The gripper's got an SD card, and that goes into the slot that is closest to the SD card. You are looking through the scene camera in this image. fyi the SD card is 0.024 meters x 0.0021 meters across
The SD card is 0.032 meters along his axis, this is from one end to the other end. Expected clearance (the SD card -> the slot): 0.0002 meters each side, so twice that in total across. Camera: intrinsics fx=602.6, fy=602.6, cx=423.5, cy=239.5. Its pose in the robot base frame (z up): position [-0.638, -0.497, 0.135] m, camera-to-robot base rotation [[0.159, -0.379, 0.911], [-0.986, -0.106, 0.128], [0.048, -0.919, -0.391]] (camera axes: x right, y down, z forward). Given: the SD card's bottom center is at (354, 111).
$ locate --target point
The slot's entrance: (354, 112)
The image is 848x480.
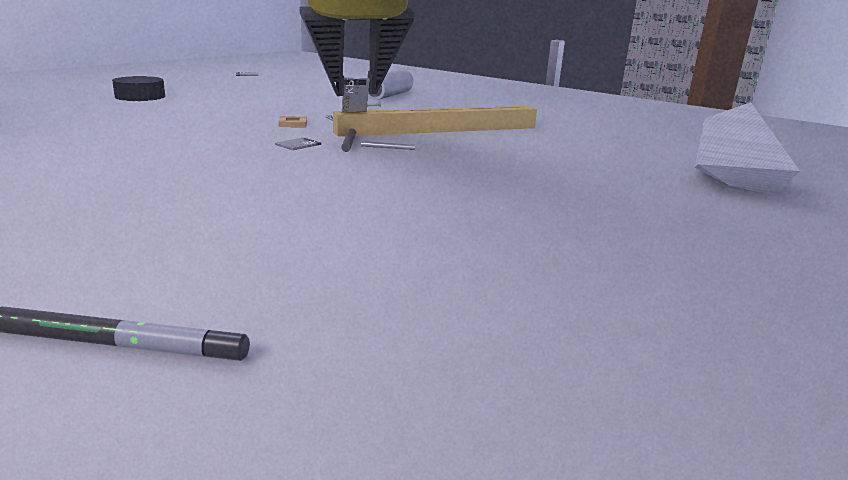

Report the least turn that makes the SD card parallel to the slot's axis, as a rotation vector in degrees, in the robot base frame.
[-6, 8, 0]
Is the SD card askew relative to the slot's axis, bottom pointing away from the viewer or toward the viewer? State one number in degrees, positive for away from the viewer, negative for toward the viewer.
8.9
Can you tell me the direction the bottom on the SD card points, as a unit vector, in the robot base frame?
[0.13, 0.10, -0.99]
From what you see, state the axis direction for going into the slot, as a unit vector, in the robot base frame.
[0.00, 0.00, -1.00]
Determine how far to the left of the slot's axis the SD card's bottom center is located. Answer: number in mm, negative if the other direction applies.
-0.2
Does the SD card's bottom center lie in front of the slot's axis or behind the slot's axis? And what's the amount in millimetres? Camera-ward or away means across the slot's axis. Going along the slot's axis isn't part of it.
Unclear from this view: somewhere between 15.0 mm in front and 4.0 mm behind. I'd look again from closer, or from another side.
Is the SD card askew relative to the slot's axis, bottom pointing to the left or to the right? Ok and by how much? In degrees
Left, 3.6°
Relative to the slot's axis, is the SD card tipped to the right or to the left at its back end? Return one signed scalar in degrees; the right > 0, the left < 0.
3.6
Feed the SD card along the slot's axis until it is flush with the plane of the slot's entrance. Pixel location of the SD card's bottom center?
(354, 112)
